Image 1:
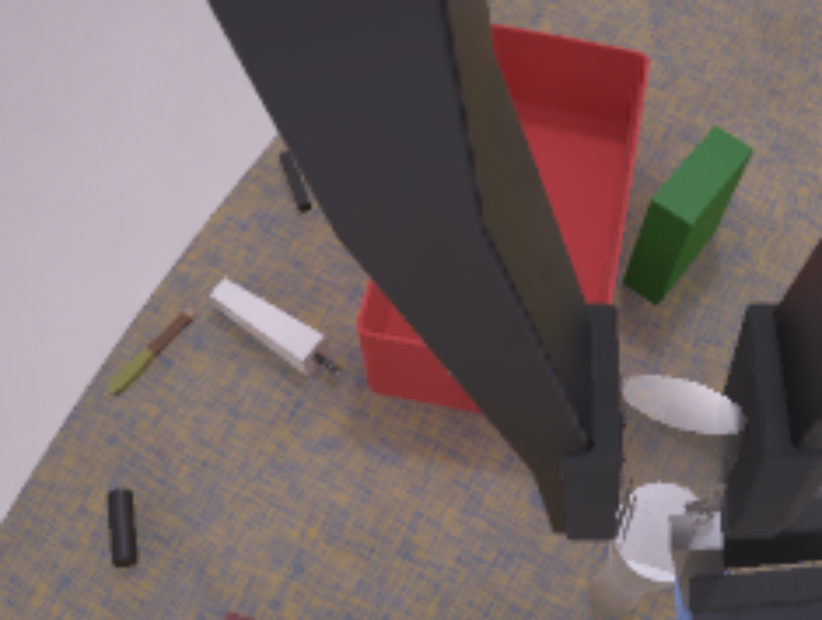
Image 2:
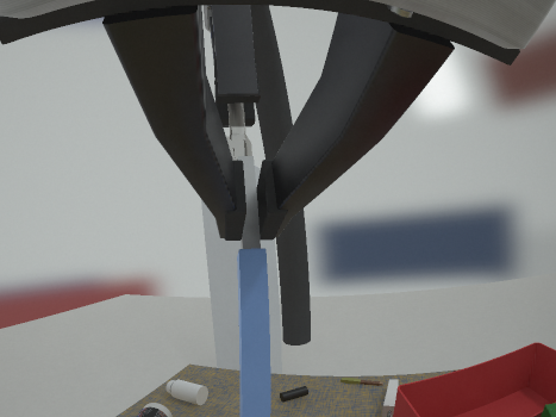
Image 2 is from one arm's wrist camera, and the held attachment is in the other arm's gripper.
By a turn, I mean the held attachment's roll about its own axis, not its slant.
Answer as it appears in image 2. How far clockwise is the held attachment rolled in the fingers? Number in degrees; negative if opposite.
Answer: -20
